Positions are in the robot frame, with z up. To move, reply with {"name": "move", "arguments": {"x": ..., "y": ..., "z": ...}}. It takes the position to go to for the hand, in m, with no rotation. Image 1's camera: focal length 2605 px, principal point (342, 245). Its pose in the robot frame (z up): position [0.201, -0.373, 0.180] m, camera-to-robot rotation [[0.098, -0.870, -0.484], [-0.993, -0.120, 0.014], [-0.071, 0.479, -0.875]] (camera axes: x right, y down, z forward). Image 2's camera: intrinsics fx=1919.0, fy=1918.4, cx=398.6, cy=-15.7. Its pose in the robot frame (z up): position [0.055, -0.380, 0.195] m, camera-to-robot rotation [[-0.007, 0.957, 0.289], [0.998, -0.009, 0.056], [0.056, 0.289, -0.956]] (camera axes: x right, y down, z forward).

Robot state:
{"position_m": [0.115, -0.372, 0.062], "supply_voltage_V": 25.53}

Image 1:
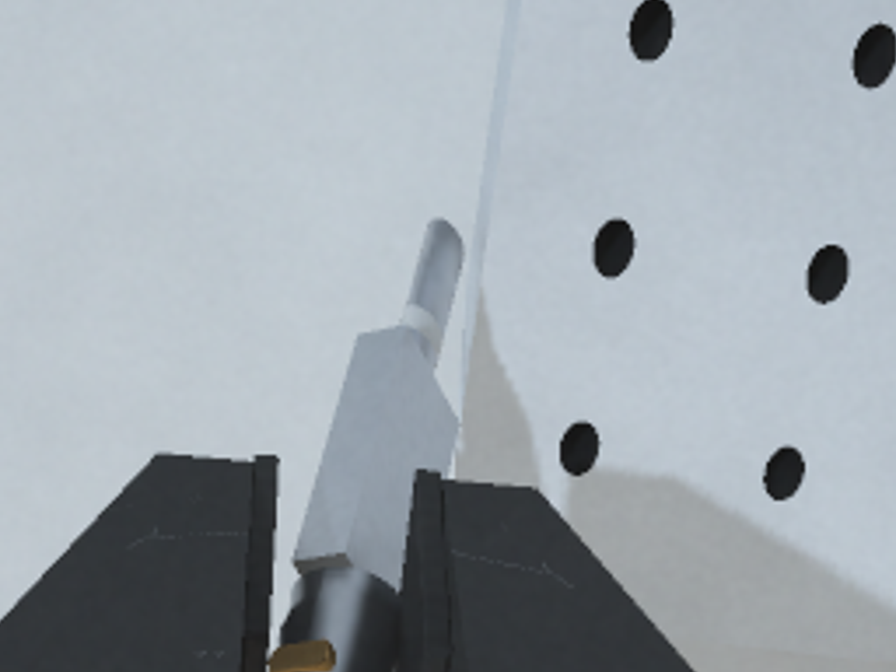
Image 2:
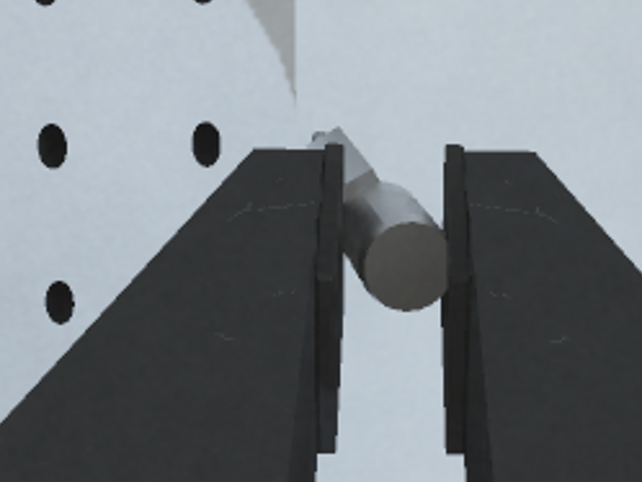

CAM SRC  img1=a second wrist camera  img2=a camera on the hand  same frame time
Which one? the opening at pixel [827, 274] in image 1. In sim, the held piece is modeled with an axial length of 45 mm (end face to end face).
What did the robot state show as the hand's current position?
[0.115, -0.372, 0.062]
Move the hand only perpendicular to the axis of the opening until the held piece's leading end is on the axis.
{"name": "move", "arguments": {"x": 0.115, "y": -0.397, "z": 0.062}}
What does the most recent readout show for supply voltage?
25.53 V
